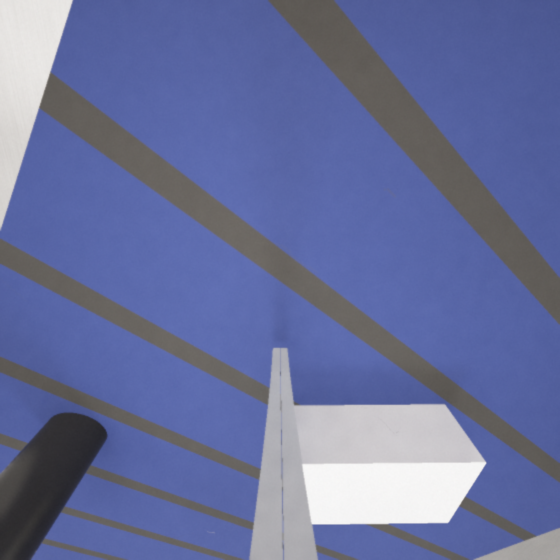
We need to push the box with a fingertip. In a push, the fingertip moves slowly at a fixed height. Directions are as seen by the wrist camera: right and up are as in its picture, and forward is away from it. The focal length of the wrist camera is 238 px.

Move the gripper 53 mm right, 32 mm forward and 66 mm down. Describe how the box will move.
It slides along with almost no turn.

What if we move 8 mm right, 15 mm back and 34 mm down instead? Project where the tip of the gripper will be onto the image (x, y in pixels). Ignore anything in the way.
(303, 463)

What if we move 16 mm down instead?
(280, 392)

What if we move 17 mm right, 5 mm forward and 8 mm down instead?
(317, 369)

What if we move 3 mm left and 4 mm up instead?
(273, 345)
